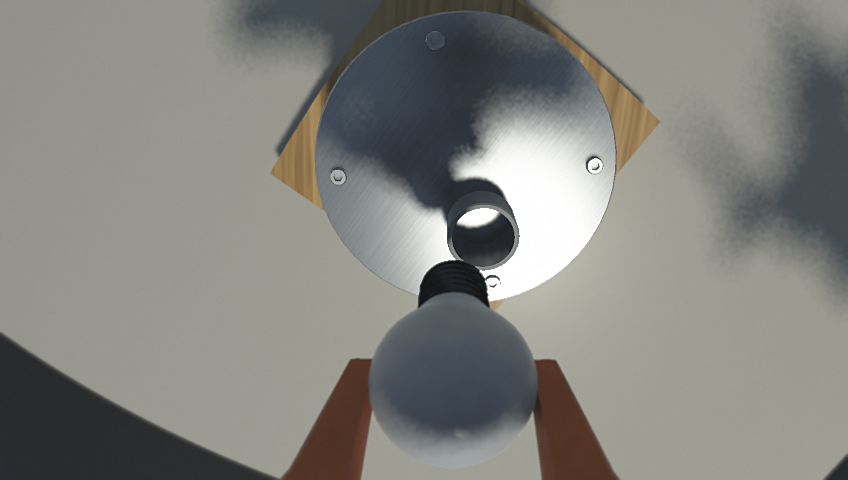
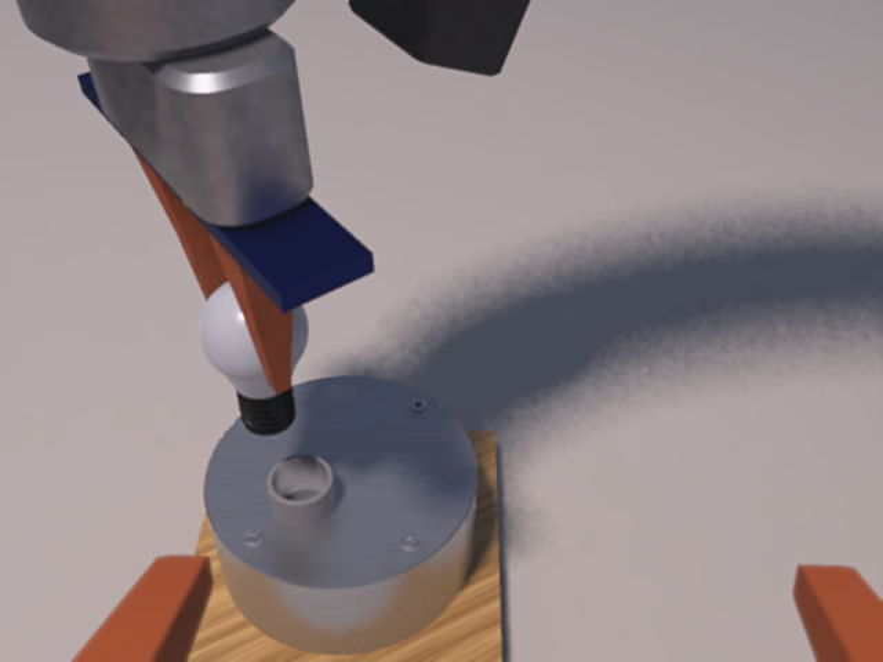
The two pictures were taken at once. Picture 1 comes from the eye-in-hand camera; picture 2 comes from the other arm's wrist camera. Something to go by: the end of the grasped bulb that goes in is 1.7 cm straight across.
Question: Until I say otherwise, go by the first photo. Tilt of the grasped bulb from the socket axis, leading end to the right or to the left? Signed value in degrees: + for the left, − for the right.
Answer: 0

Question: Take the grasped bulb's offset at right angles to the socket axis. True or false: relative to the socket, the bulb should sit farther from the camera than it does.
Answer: False

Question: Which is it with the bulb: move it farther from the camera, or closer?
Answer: Move it closer to the camera, 2.9 mm.
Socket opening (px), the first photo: [483, 238]
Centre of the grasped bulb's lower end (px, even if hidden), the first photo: [453, 288]
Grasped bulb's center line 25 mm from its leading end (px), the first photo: [453, 348]
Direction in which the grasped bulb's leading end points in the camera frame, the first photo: [0.06, -0.39, 0.92]
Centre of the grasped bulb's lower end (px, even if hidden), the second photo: [269, 417]
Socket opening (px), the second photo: [300, 478]
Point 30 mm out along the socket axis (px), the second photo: [290, 414]
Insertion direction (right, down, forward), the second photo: [-0.01, 0.75, 0.66]
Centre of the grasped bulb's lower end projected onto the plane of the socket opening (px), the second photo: [277, 466]
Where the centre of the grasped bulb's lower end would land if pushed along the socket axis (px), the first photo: [453, 249]
